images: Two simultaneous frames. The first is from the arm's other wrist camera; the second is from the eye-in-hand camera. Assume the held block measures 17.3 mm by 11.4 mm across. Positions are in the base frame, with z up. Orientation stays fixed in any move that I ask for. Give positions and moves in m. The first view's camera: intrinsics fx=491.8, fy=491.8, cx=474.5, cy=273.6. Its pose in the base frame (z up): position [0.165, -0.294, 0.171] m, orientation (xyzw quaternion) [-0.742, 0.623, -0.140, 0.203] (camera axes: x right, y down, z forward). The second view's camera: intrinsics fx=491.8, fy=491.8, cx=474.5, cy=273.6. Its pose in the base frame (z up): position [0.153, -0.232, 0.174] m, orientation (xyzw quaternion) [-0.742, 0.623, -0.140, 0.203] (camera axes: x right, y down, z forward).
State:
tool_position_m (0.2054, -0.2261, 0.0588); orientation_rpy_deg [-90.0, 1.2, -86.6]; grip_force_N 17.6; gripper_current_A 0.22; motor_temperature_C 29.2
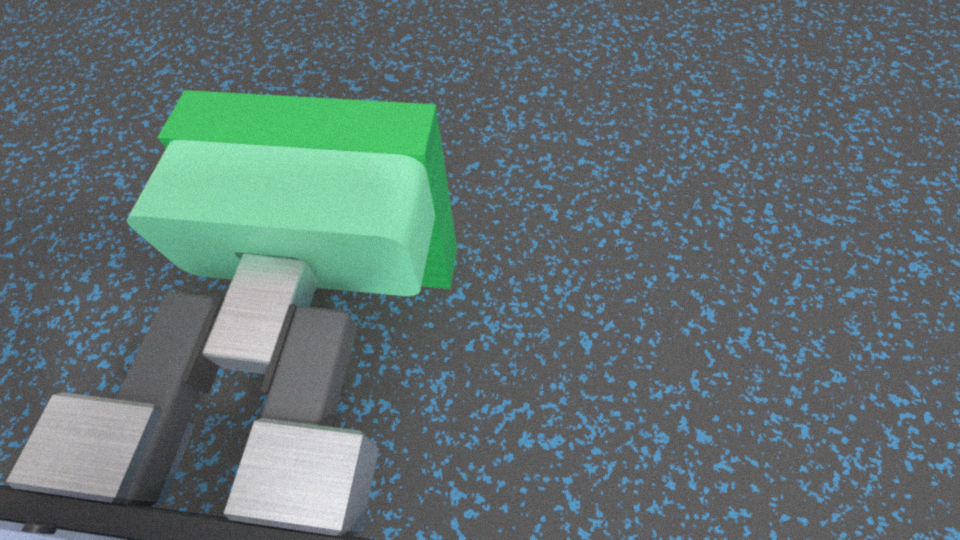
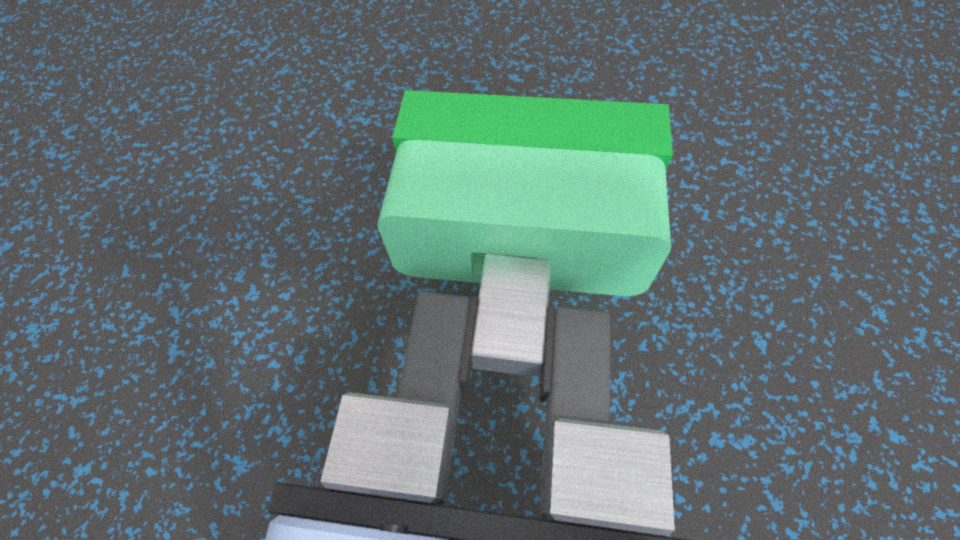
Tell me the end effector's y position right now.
-0.2261 m
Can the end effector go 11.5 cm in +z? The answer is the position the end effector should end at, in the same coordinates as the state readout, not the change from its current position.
(0.2054, -0.2261, 0.1738)
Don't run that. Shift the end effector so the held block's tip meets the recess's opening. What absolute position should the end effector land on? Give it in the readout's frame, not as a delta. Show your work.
Now at (0.2054, -0.2261, 0.0588)
Move by (0.0009, 0.0036, -0.0026)
x: 0.2054 + 0.0009 = 0.2063
y: -0.2261 + 0.0036 = -0.2225
z: 0.0588 - 0.0026 = 0.0562
Answer: (0.2063, -0.2225, 0.0562)
